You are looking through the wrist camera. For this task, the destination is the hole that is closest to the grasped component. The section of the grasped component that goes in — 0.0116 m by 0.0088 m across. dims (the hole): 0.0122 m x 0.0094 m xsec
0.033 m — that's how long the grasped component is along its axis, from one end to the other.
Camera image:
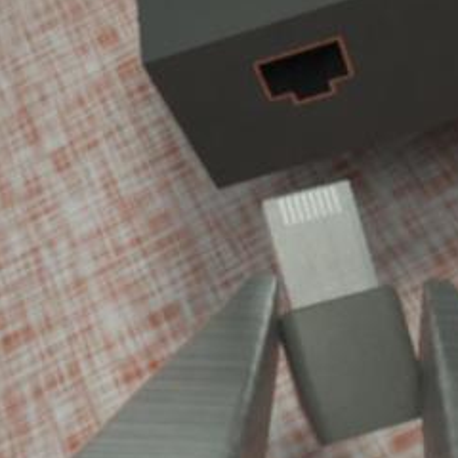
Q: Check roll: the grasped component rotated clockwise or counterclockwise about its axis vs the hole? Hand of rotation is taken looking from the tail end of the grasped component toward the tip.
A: Clockwise
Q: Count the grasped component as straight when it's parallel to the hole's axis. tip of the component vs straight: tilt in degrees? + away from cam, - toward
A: -25°
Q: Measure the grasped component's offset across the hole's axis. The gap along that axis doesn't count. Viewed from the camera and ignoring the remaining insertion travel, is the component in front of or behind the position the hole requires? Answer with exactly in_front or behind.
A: behind
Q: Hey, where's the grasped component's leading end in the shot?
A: (303, 196)
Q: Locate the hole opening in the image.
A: (304, 69)
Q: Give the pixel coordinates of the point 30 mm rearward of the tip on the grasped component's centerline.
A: (365, 412)
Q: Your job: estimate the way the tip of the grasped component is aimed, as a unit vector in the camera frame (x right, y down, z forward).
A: [-0.28, -0.96, 0.08]
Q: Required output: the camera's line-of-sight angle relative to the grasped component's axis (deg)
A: 76°
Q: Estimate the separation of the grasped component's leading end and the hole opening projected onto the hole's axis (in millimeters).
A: 22 mm
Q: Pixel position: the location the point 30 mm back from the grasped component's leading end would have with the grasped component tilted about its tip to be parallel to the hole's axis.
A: (341, 393)
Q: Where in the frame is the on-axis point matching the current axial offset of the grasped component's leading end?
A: (328, 185)
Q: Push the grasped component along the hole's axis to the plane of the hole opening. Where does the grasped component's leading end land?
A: (281, 80)
